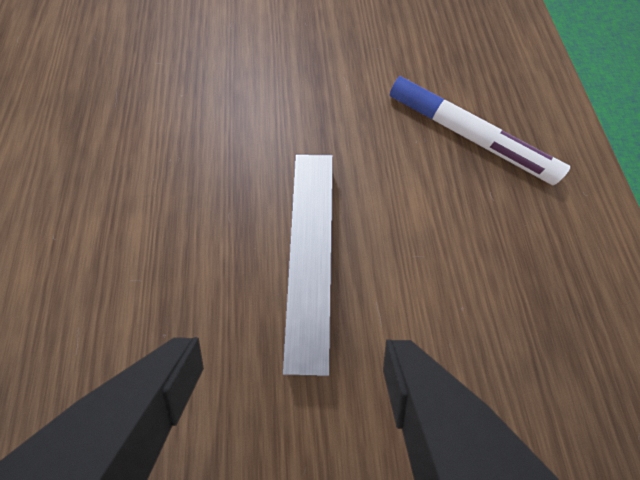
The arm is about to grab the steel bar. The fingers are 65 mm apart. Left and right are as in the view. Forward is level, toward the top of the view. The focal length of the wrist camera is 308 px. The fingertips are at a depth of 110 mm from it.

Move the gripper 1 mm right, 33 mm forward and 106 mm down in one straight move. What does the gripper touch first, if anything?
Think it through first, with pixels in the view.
Path of the gripper's tip: (292, 353) to (307, 300)
Height above the table: 87 mm to -19 mm
After 87 mm, a finger hits the table at (253, 315).
Answer: The table
